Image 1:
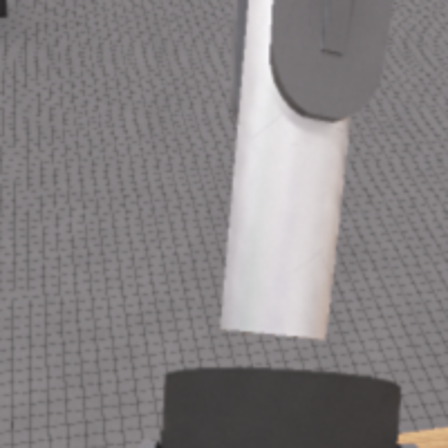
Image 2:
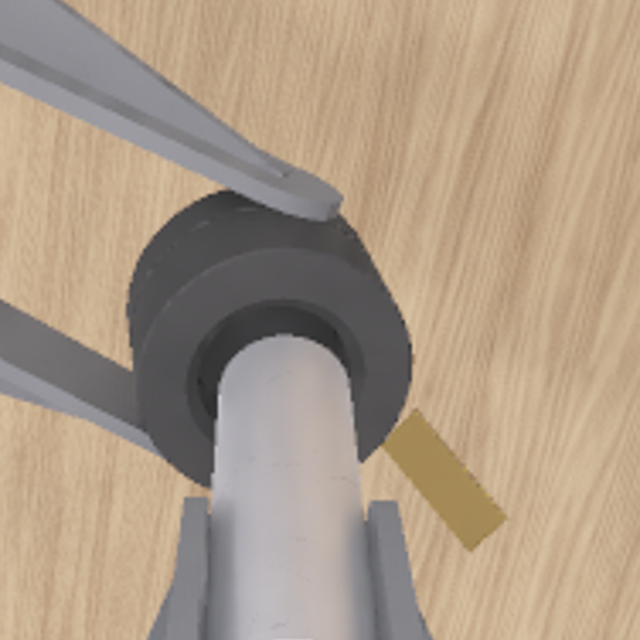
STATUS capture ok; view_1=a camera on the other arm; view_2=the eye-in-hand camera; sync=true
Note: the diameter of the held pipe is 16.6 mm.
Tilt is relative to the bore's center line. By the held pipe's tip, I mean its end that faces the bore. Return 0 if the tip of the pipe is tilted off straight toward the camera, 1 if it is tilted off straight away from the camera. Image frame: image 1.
1
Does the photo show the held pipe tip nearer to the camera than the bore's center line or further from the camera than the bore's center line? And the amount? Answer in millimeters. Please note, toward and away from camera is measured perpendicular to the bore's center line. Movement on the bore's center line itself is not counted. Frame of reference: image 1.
nearer, 0.8 mm
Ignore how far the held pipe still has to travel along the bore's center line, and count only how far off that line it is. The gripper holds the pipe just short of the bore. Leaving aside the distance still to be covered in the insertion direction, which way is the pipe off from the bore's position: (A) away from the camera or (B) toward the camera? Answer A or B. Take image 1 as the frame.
B
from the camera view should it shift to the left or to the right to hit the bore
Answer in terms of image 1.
to the right
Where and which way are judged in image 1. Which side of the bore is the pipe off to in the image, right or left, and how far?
Left, 1.9 mm
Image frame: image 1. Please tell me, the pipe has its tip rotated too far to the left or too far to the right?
Too far to the left.
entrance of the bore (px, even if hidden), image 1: [282, 381]
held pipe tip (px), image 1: [272, 334]
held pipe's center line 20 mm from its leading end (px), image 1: [286, 200]
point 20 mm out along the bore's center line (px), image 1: [289, 252]
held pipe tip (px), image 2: [284, 395]
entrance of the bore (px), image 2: [276, 383]
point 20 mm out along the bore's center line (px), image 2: [301, 463]
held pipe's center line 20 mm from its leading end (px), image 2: [286, 481]
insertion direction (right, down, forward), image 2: [-0.12, -0.61, 0.78]
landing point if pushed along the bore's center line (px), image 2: [275, 369]
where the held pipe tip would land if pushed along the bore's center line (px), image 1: [270, 380]
